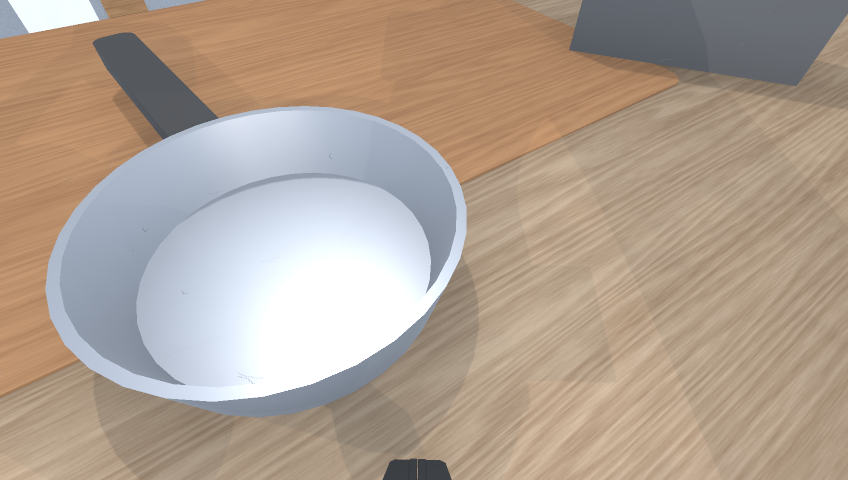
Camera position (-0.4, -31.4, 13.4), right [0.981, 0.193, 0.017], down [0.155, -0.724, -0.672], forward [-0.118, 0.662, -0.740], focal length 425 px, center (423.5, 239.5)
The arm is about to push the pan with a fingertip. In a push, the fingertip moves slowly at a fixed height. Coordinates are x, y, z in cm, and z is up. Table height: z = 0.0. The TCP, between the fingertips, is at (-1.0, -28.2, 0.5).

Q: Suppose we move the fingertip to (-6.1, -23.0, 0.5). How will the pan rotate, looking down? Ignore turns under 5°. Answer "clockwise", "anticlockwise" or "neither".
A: neither

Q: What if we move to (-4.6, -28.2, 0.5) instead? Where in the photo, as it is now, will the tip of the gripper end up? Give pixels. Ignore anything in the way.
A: (294, 440)

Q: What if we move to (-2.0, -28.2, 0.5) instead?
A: (381, 459)
